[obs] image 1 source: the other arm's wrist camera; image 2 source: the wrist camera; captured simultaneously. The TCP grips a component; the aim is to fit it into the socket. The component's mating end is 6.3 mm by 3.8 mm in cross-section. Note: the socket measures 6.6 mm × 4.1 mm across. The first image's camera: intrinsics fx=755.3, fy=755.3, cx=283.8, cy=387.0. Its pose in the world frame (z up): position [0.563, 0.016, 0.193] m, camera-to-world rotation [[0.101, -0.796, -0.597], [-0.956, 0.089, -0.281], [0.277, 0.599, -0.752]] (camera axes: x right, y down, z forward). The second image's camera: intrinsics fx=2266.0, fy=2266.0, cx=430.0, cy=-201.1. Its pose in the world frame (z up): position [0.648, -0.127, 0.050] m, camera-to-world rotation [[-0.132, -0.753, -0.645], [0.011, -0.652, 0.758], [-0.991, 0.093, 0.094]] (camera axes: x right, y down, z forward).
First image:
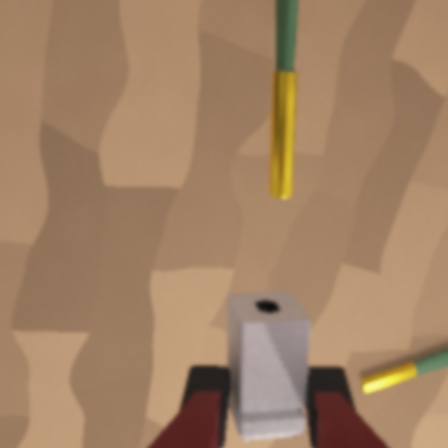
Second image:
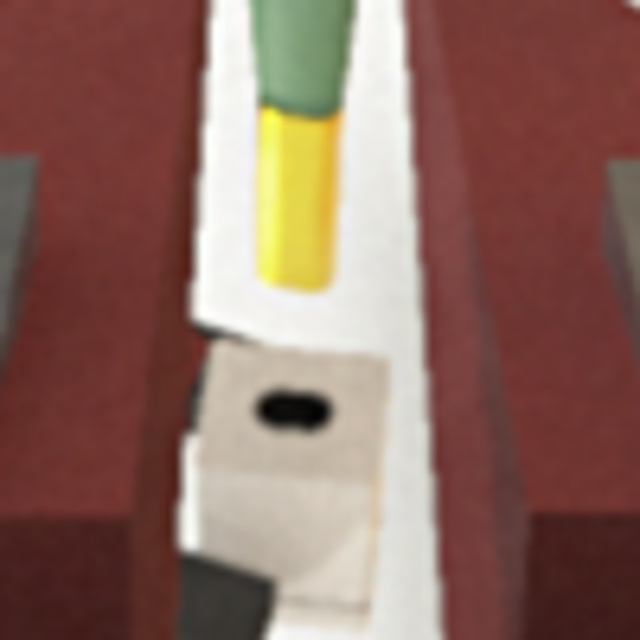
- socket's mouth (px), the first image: [267, 306]
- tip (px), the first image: [280, 194]
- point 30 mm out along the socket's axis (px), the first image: [273, 130]
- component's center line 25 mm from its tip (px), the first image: [286, 28]
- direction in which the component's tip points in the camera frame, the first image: [-0.04, 0.89, 0.45]
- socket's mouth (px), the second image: [294, 410]
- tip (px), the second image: [295, 272]
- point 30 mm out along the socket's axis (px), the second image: [300, 166]
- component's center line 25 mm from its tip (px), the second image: [301, 39]
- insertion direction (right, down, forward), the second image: [-0.05, 0.76, 0.64]
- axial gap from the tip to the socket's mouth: 20 mm
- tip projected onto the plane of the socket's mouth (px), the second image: [291, 427]
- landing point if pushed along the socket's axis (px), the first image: [276, 306]
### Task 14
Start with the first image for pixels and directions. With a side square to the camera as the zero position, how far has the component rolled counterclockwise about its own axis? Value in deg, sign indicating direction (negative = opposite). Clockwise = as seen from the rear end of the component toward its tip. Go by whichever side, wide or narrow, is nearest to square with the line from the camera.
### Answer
7
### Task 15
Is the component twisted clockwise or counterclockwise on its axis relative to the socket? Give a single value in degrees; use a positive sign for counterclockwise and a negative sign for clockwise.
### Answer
-6
